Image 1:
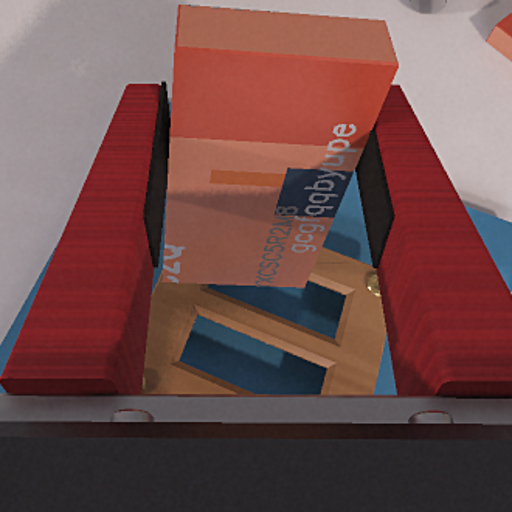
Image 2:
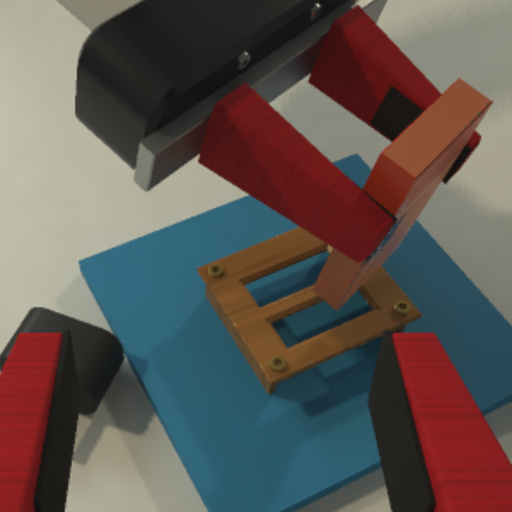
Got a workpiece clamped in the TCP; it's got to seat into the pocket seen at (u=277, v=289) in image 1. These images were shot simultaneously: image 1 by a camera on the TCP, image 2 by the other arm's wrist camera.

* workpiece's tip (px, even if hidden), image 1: (233,264)
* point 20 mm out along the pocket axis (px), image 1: (285,269)
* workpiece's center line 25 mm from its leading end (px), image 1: (245,213)
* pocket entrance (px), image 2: (322,314)
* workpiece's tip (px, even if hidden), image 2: (355,268)
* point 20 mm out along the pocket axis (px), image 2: (330,281)
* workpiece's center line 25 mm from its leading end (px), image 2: (376,233)
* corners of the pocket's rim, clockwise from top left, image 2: (270,320), (356,283), (375,307), (287,346)
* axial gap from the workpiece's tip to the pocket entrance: 16.6 mm
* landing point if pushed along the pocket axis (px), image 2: (348,295)
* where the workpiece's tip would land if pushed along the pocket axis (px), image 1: (231,281)
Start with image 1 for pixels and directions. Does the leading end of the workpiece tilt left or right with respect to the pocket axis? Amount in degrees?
left, 1°
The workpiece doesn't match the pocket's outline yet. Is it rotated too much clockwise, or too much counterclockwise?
It's rotated too much counterclockwise.
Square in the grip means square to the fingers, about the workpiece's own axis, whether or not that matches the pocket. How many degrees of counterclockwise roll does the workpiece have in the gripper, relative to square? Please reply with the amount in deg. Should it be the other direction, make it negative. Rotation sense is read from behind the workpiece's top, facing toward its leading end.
1
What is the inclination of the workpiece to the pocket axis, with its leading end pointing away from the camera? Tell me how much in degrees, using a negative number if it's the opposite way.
-12
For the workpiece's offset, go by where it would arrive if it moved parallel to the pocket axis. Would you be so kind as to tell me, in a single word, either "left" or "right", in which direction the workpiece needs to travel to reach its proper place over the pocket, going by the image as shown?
right
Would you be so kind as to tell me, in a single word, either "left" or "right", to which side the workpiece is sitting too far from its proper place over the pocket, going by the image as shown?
left
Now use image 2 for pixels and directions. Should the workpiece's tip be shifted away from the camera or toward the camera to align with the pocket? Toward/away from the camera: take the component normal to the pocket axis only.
toward
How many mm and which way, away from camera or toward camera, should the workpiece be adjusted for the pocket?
11.1 mm toward the camera.
